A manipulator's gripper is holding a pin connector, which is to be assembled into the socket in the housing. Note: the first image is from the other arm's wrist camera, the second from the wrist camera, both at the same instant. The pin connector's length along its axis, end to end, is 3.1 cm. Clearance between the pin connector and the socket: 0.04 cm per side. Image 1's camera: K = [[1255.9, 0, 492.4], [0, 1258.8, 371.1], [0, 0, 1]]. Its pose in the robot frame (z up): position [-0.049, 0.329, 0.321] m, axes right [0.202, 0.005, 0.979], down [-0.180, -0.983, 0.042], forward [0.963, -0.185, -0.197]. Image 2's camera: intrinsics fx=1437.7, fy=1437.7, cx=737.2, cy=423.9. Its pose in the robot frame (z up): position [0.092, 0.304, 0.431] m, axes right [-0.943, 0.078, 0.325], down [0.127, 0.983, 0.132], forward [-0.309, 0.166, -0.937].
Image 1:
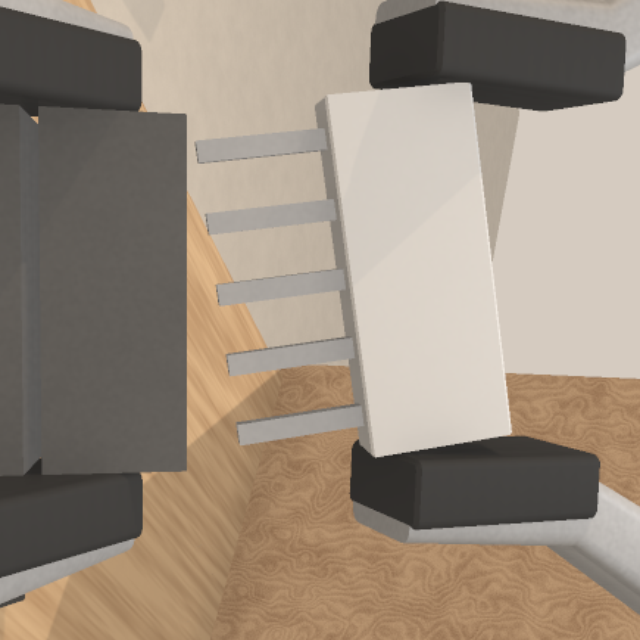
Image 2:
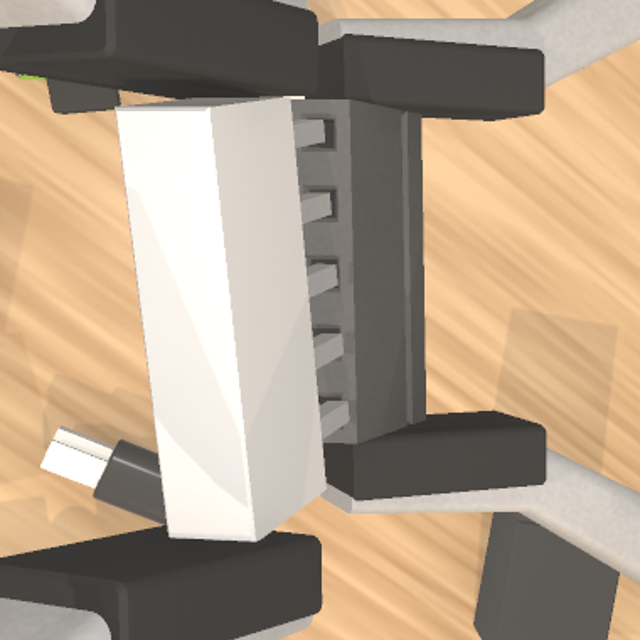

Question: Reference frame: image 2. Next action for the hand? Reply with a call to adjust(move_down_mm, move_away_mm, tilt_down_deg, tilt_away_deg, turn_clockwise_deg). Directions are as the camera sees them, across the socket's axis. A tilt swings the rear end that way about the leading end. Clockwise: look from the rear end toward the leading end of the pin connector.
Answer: adjust(-0.1, 2.1, -8, 0, 0)
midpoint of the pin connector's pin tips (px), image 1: (217, 295)
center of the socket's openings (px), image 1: (185, 293)
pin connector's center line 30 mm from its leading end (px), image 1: (472, 262)
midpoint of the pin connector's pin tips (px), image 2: (326, 274)
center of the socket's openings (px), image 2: (322, 273)
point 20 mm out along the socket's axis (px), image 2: (236, 279)
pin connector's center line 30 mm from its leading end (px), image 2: (193, 331)
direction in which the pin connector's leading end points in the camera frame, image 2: [0.14, -0.28, 0.95]
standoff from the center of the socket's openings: 3.5 mm
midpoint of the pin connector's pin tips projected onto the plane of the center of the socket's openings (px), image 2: (339, 273)
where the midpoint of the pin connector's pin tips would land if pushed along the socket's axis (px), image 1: (186, 294)
